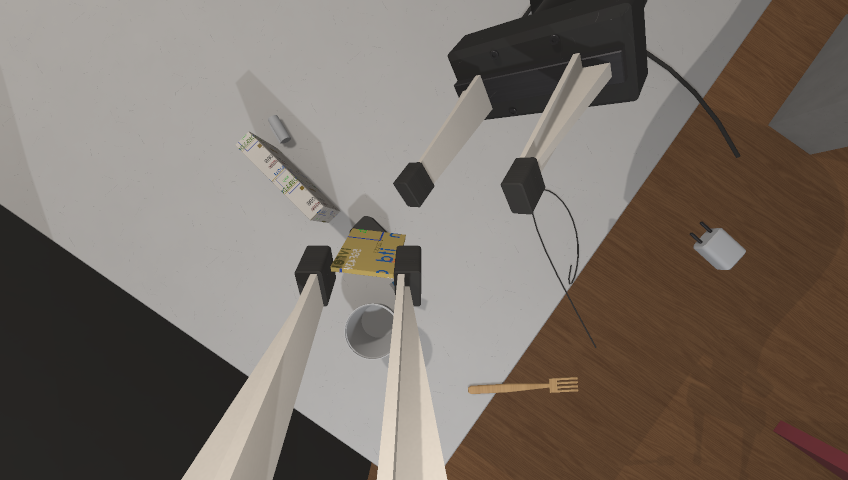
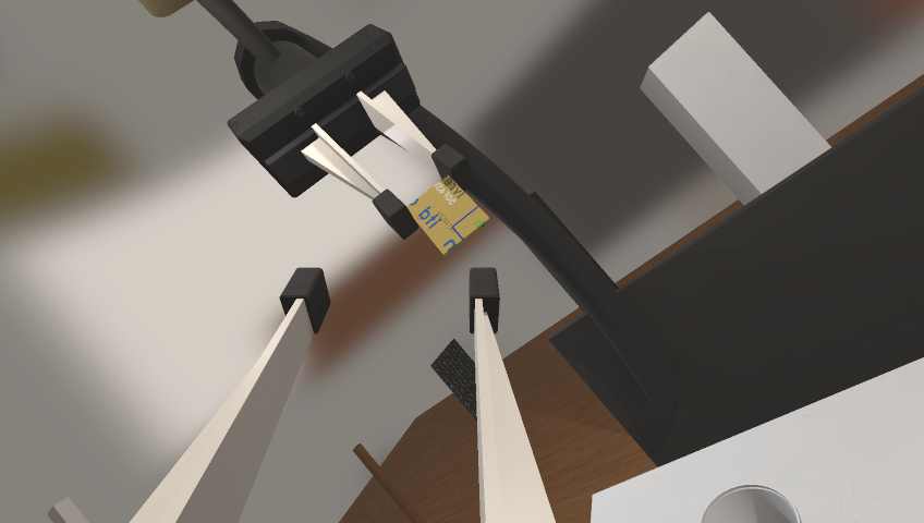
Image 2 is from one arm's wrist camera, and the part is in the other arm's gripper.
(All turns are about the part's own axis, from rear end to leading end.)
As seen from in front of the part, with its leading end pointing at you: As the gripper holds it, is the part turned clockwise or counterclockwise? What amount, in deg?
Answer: counterclockwise, 5°
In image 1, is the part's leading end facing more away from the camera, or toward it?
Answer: away
